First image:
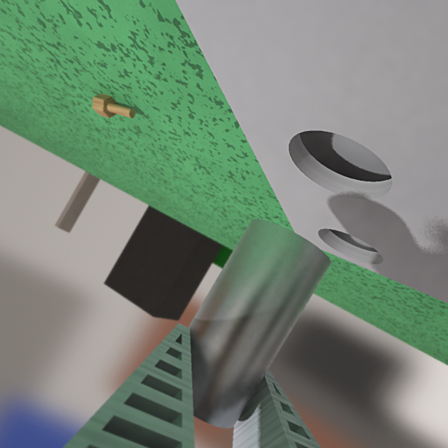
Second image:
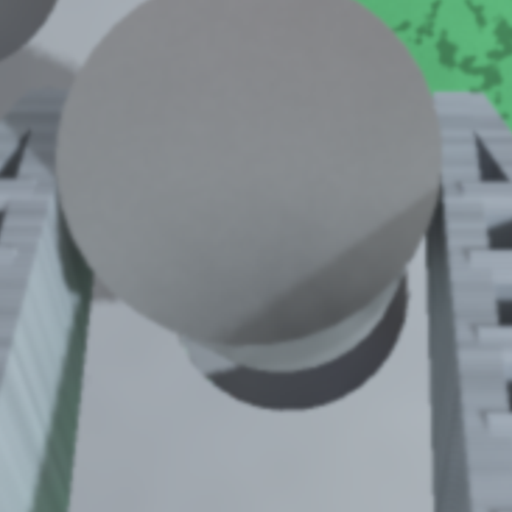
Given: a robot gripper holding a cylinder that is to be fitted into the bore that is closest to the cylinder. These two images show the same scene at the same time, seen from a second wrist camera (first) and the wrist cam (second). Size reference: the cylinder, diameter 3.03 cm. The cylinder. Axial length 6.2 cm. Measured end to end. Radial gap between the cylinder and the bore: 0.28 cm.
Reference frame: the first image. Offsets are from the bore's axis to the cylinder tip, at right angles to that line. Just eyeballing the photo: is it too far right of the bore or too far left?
It's too far left.
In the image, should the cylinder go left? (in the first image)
No
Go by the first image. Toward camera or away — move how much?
1.8 mm toward the camera.
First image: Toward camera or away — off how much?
1.8 mm away from the camera.
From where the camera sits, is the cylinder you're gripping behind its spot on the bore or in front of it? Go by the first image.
Behind
